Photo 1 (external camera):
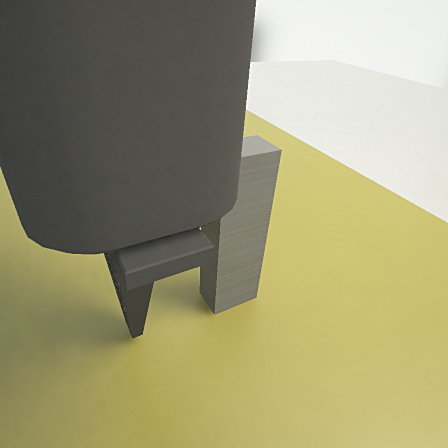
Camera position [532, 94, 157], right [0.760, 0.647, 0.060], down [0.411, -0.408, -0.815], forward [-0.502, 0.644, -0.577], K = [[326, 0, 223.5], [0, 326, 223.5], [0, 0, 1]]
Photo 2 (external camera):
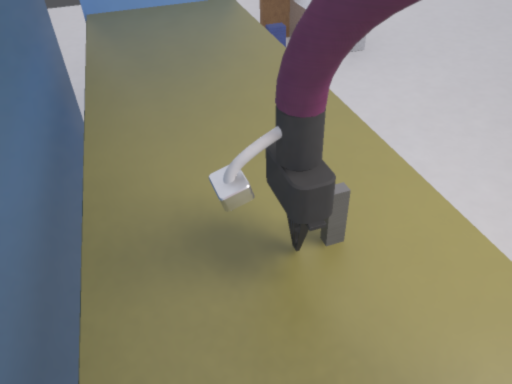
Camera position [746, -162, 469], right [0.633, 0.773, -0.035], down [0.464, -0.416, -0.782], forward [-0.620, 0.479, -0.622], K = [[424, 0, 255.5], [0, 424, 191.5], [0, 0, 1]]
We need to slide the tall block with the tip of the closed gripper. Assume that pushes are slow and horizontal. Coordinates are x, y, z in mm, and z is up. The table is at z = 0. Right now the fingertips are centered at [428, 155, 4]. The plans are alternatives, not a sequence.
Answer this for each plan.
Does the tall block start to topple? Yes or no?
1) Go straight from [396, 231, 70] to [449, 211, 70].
Yes
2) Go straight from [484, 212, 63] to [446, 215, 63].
Yes
